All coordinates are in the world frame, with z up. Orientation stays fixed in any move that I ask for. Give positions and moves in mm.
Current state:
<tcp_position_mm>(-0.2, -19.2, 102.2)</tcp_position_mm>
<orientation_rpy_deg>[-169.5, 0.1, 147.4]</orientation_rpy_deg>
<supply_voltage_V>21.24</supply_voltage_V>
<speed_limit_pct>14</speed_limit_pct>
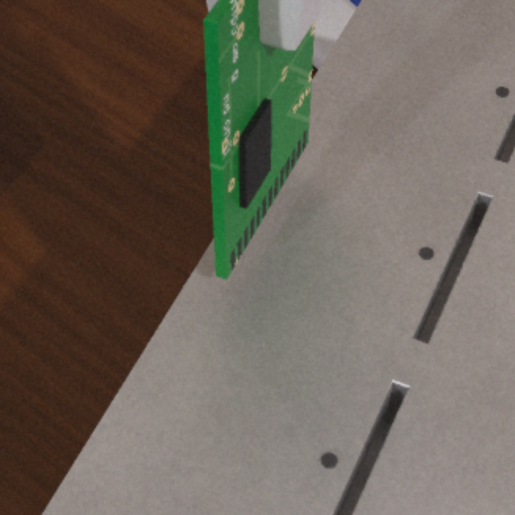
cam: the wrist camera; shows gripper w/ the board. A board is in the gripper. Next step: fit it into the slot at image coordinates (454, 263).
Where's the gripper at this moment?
(-0.2, -19.2, 102.2)
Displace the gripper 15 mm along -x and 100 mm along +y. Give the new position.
(-15.2, 80.8, 102.2)
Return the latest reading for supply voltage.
21.24 V
